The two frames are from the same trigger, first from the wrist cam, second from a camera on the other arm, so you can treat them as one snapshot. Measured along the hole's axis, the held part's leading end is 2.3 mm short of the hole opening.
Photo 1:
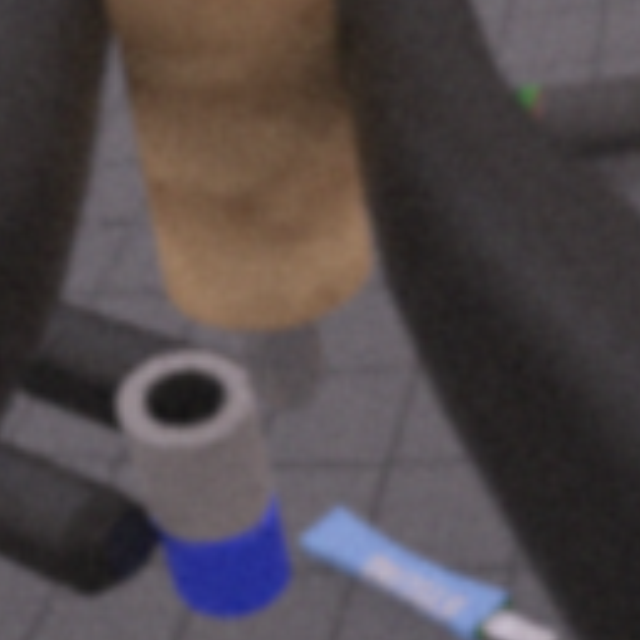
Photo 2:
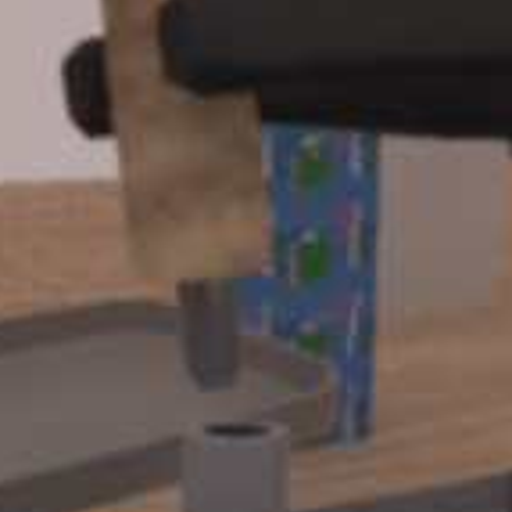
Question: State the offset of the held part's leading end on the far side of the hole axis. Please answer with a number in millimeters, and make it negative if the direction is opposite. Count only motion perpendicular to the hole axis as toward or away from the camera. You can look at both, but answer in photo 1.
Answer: -3.6

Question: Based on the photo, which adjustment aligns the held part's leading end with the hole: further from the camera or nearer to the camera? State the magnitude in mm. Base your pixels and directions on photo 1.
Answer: further, 3.6 mm

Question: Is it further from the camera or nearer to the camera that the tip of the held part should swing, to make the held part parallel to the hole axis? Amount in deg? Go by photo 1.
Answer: further, 9.3°

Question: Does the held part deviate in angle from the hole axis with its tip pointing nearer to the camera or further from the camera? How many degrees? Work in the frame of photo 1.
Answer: nearer, 9.3°

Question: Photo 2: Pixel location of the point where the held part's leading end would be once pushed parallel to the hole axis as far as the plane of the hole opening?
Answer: [215, 412]

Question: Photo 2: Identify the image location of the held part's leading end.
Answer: [216, 385]

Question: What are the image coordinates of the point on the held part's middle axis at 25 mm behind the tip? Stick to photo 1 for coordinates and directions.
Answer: [233, 71]

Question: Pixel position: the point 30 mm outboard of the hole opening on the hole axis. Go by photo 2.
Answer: [242, 59]

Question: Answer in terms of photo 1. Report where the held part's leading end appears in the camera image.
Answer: [291, 395]

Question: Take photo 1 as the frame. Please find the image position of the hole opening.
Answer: [184, 398]

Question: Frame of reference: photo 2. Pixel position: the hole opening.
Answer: [236, 430]

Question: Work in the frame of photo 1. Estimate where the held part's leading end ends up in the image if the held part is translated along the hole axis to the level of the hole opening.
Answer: [295, 417]

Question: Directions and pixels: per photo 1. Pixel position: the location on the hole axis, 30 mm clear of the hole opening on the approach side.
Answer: [102, 56]

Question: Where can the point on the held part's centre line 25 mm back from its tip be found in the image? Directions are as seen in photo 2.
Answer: [183, 100]
